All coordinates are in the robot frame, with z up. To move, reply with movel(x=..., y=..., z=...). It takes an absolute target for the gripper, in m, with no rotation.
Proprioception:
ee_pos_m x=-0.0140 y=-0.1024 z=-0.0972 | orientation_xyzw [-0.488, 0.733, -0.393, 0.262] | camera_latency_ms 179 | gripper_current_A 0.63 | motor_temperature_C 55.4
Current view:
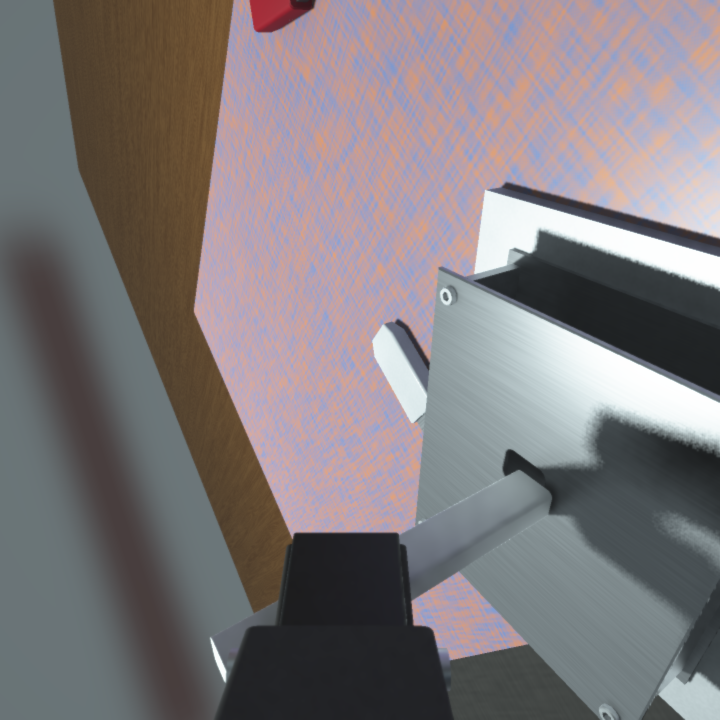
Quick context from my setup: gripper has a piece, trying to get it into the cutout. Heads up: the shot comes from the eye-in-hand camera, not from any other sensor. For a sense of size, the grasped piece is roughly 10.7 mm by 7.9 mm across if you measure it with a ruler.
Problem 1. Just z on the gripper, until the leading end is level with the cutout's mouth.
movel(x=-0.0140, y=-0.1024, z=-0.0982)
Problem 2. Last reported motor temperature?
55.4 C
